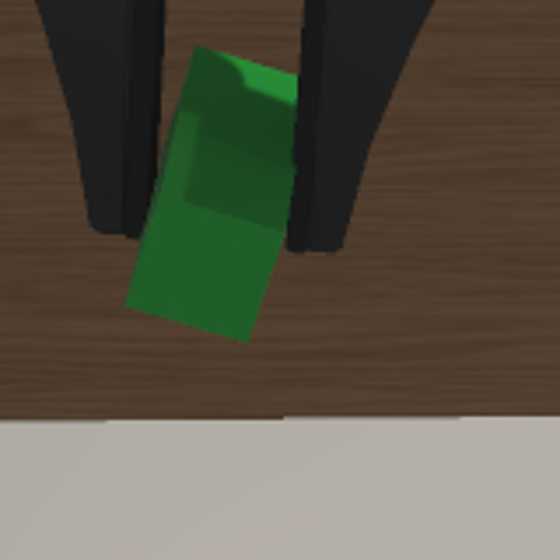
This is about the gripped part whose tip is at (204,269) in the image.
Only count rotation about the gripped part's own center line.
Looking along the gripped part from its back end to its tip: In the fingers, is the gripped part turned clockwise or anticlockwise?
Anticlockwise
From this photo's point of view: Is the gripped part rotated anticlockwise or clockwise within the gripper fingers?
Clockwise
